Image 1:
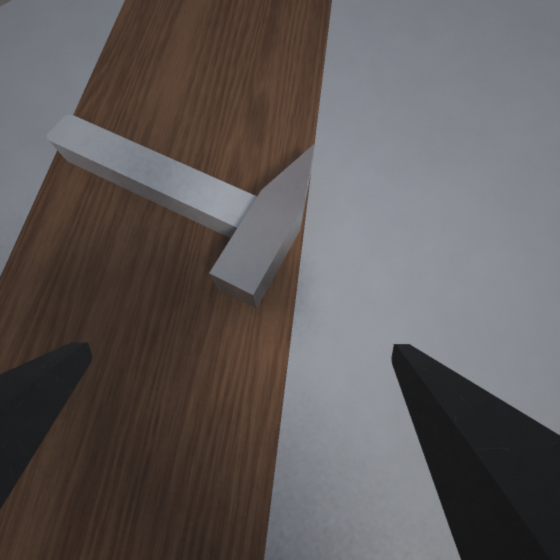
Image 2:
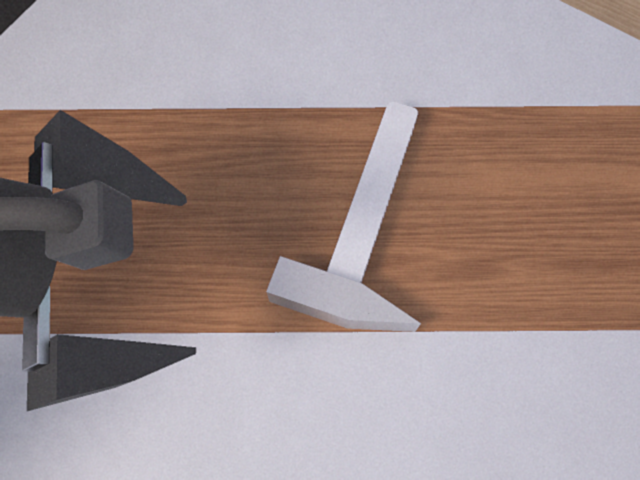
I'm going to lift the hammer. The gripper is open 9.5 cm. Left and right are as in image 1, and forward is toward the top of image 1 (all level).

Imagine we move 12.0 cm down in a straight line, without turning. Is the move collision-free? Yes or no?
No
